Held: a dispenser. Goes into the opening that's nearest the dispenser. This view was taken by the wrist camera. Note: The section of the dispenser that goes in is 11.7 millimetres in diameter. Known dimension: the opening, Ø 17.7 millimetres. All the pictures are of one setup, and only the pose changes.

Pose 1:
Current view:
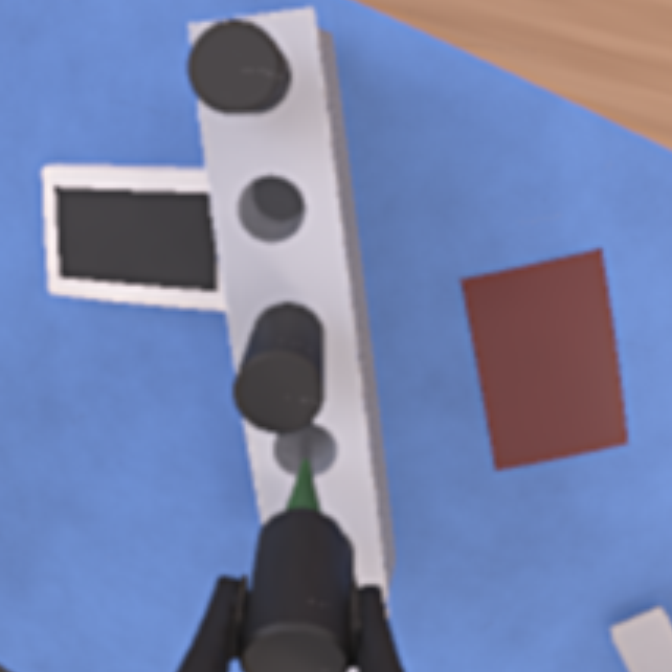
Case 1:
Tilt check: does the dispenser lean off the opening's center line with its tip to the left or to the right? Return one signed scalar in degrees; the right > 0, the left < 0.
0
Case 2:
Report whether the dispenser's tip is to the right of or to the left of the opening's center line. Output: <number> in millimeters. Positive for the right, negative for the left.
0

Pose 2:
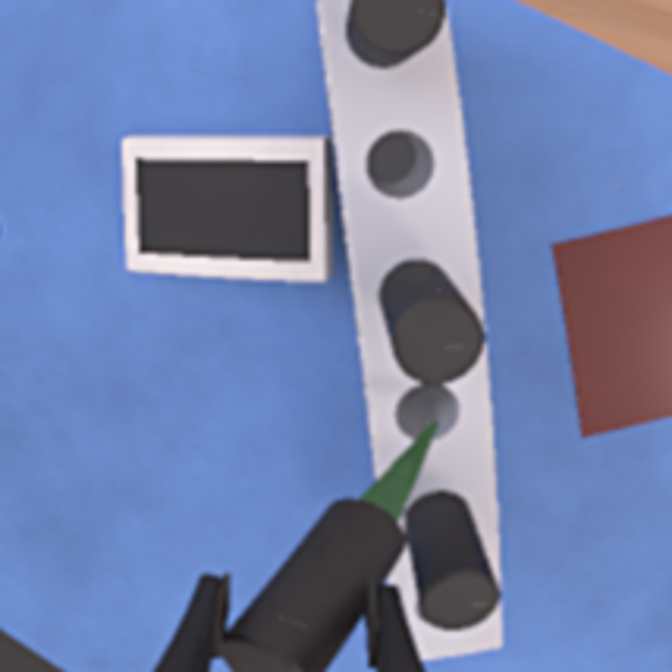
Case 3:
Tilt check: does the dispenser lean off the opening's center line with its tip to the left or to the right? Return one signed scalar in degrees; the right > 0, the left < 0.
31
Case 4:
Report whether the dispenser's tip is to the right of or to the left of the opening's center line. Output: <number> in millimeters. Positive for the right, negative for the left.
1

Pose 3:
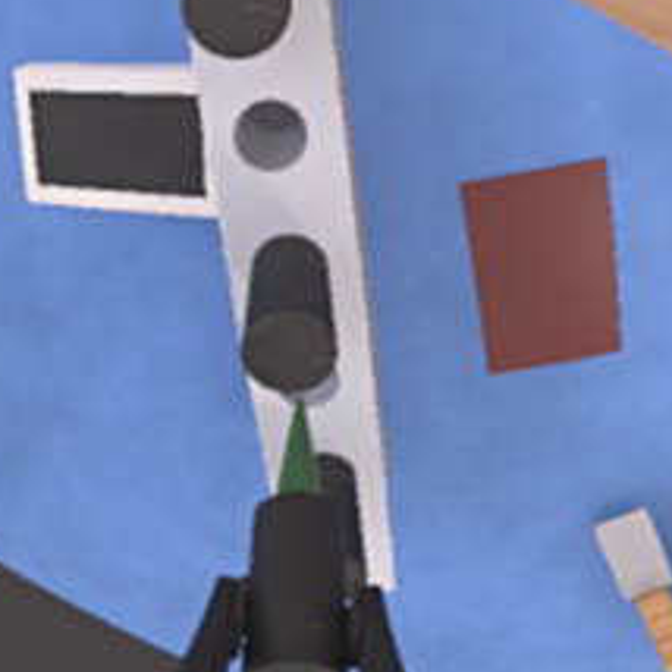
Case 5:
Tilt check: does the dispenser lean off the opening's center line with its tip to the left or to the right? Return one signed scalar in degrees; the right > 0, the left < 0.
1
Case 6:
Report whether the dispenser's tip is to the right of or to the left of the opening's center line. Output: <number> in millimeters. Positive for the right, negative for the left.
-2

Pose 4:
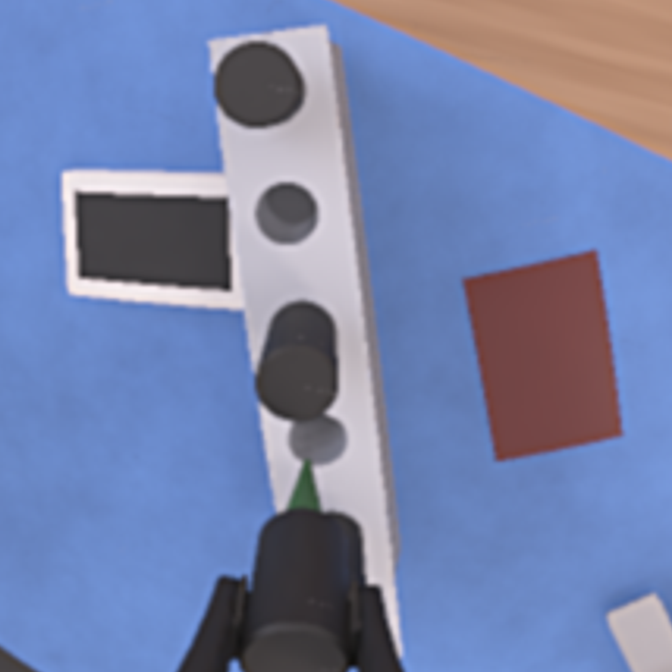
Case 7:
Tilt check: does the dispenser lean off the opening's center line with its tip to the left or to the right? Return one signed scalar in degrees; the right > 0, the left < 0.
0
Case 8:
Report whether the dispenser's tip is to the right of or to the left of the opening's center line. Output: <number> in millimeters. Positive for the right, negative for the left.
-3

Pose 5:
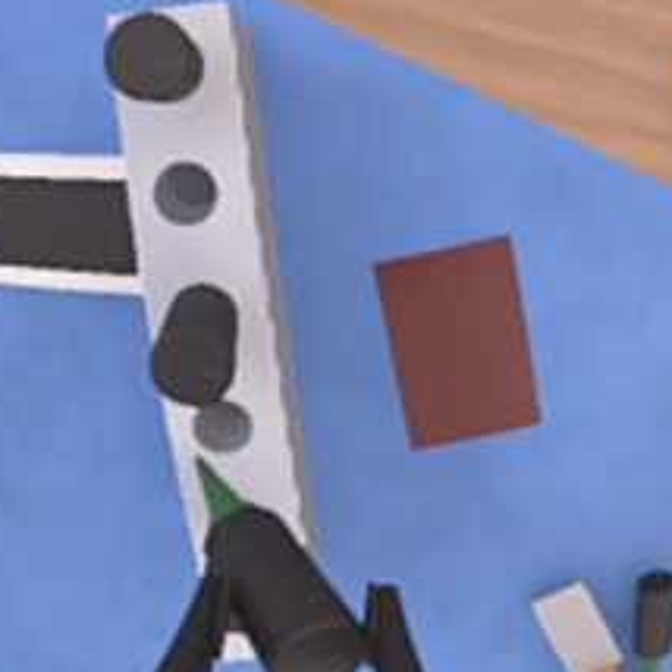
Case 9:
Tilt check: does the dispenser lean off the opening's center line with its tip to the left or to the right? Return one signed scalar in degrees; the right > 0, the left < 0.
-18
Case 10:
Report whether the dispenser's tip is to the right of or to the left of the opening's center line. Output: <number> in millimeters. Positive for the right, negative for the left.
-6

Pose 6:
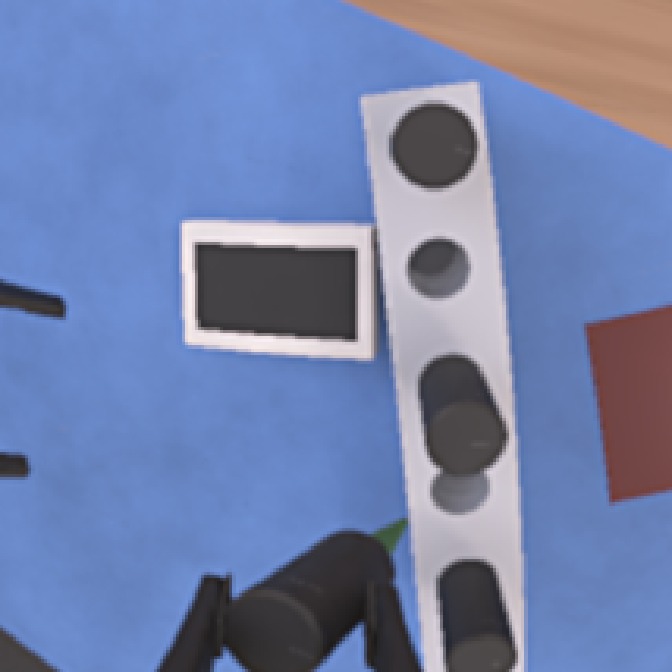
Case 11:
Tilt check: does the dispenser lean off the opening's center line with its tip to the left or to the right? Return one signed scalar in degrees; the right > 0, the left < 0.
16
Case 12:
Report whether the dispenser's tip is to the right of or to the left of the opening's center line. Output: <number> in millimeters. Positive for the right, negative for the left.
-16

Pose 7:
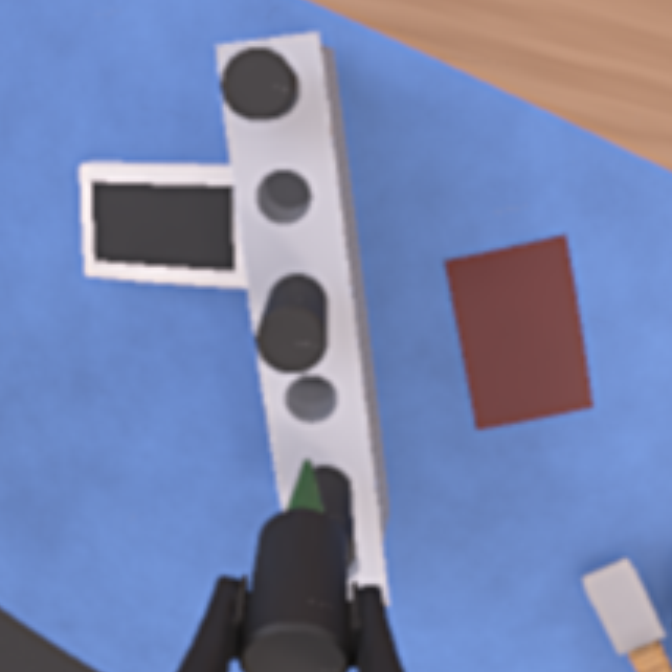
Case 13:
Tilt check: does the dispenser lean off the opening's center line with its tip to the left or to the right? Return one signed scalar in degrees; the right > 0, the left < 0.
0
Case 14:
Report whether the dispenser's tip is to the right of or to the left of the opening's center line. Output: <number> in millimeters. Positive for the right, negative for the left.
0

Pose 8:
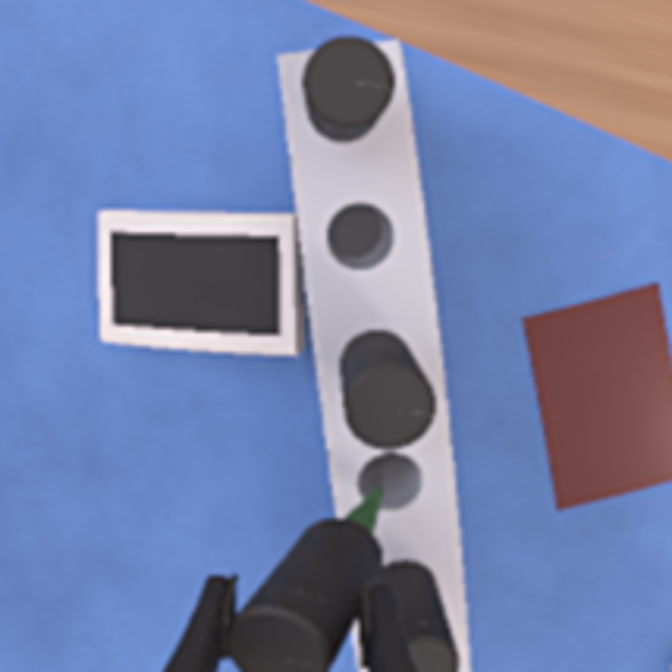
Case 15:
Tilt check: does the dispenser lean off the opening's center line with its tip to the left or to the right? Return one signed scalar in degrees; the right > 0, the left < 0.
16
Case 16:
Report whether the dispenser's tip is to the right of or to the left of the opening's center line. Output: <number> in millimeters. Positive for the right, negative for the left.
-3
